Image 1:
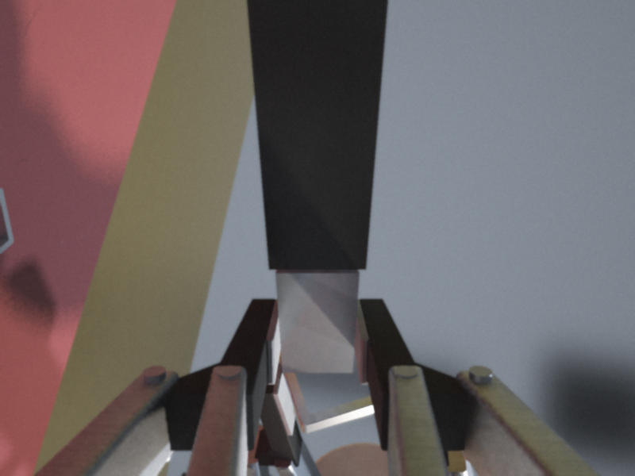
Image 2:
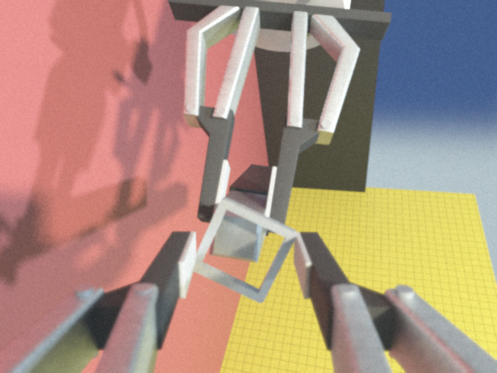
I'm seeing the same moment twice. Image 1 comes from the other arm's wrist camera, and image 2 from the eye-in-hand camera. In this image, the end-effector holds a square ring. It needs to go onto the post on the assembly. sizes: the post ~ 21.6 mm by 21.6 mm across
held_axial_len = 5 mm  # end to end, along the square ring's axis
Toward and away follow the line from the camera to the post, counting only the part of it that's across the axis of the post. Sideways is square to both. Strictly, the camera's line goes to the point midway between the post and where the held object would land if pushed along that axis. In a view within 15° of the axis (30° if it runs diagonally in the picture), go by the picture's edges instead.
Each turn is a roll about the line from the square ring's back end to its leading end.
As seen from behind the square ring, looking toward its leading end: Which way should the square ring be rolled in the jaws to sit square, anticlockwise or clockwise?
anticlockwise
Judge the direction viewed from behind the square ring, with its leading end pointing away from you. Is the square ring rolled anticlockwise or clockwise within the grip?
clockwise
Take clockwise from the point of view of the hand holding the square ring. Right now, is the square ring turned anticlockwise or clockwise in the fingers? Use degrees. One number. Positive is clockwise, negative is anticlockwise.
24
